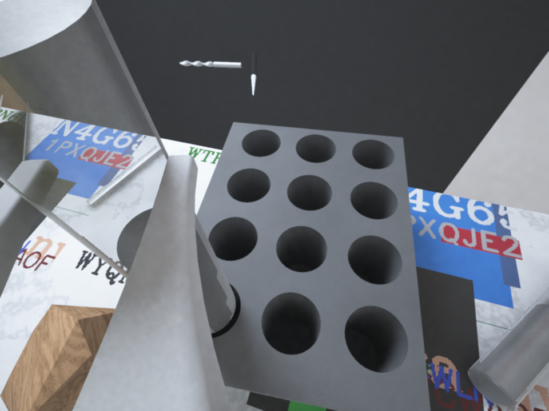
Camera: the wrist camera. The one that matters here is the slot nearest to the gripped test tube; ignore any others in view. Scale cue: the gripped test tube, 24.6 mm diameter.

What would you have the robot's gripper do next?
It's lined up and straight, so guide it straight in.
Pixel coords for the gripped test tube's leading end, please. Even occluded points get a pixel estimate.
[209, 306]
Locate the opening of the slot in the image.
[212, 307]
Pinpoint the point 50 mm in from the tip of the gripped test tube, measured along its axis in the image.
[177, 264]
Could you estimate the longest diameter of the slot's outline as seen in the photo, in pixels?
62 px
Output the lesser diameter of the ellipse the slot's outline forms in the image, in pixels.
54 px
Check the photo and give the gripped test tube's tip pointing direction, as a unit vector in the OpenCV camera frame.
[0.03, 0.57, 0.82]
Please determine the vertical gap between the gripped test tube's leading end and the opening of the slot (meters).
0.0034 m
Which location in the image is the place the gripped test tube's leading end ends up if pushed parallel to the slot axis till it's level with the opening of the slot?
[211, 308]
